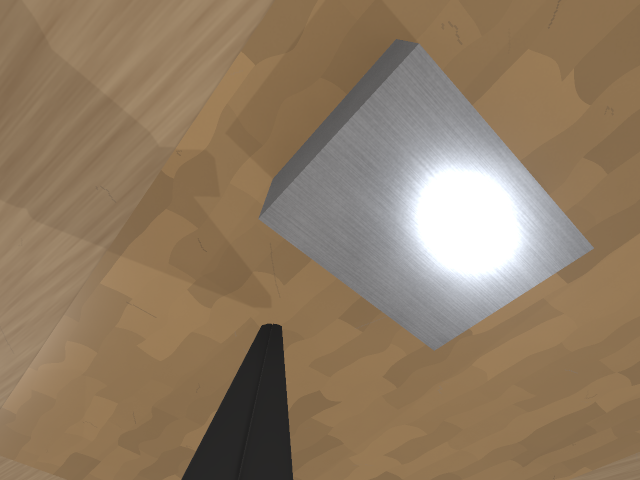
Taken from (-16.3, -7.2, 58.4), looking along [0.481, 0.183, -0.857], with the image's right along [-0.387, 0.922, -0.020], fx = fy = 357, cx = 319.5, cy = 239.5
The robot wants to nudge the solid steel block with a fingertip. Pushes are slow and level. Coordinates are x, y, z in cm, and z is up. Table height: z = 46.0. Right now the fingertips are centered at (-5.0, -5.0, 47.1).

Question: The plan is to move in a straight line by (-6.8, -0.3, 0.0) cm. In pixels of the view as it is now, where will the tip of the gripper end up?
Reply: (327, 194)

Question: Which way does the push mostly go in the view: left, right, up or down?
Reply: up

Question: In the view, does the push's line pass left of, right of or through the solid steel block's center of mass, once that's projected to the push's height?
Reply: Left of it

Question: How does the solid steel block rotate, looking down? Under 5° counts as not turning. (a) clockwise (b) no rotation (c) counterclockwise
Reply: a
